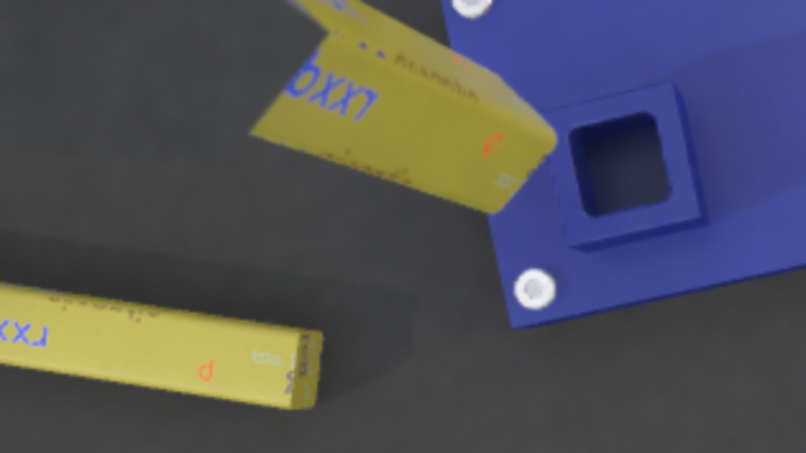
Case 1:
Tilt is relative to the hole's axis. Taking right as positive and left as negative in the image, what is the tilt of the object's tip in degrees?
11°
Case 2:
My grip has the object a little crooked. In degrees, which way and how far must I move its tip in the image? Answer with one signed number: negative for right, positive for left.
11°
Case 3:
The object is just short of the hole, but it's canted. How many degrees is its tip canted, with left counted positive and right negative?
-11°
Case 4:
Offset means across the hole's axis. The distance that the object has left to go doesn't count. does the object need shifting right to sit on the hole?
yes
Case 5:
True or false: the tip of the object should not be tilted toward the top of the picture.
False
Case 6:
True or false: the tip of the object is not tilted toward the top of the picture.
True
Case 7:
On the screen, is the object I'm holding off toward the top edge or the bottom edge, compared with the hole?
bottom
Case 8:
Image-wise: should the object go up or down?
Up
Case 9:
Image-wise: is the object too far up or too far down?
Too far down
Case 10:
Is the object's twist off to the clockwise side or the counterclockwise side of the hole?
counterclockwise
